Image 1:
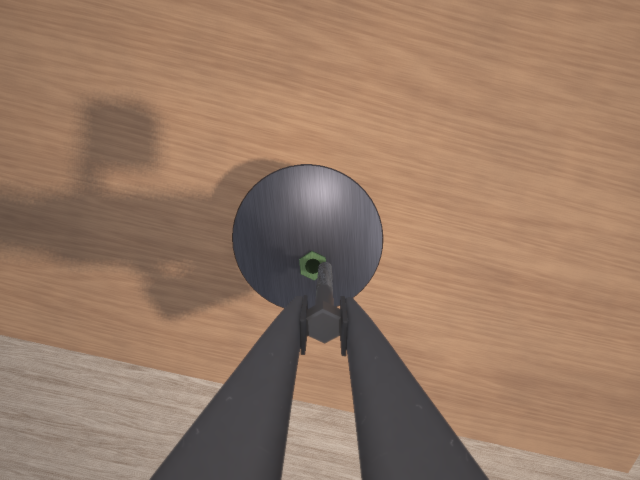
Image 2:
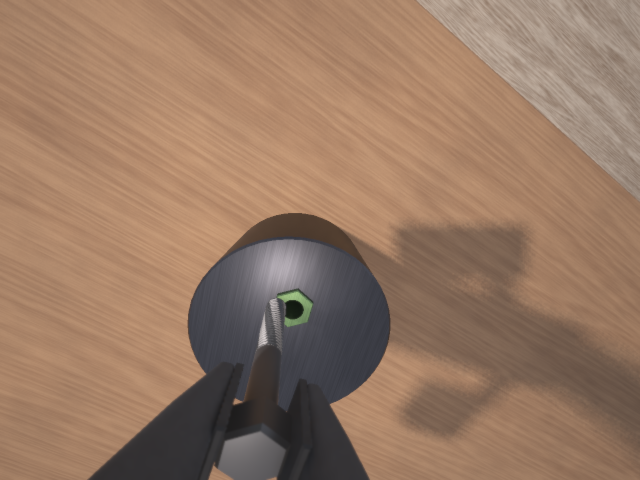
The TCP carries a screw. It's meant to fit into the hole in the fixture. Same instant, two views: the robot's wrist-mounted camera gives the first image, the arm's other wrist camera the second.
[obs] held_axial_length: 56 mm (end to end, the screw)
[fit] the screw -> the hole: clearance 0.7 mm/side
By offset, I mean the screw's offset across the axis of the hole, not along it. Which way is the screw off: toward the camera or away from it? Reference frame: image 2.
Toward the camera, 1.6 mm.
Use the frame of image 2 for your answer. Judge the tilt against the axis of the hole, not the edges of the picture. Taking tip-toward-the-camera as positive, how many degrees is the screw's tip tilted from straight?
-3.7 degrees
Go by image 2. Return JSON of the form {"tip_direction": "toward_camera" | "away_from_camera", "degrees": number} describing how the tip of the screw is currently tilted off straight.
{"tip_direction": "away_from_camera", "degrees": 3.7}
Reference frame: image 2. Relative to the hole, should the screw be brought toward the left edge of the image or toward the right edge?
It should be brought toward the right edge.
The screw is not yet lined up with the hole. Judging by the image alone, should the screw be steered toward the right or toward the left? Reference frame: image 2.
Toward the right
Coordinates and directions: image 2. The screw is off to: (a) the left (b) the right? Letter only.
a
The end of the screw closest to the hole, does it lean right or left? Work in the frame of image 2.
It leans left.
